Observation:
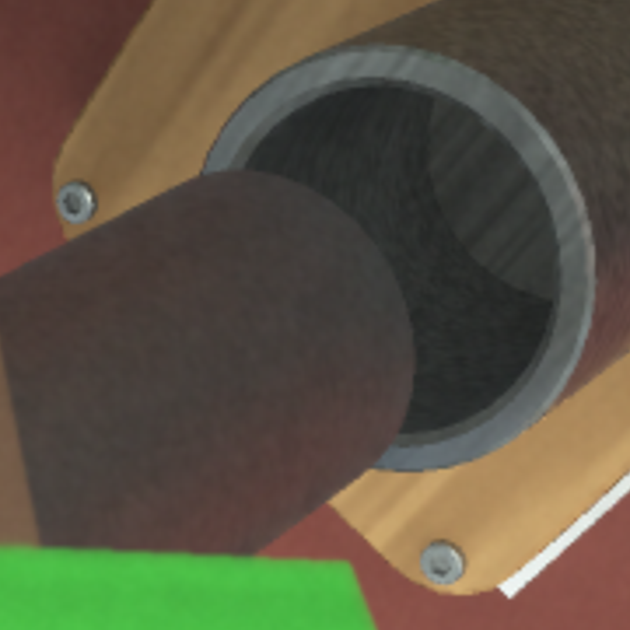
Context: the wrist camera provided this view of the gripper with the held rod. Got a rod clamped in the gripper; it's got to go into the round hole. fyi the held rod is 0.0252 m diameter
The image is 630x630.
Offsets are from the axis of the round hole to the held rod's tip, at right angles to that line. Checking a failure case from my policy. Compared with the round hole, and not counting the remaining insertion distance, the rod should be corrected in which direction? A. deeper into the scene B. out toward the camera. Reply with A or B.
B
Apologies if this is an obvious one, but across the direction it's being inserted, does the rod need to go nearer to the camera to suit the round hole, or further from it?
nearer
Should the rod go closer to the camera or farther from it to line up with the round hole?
Closer
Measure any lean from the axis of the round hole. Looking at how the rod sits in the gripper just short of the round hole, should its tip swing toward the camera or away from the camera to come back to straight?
Its tip should swing 2° away from the camera.
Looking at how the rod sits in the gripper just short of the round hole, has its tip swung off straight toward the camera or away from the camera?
Its tip has swung 2° toward the camera.
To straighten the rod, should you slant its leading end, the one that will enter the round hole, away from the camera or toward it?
away
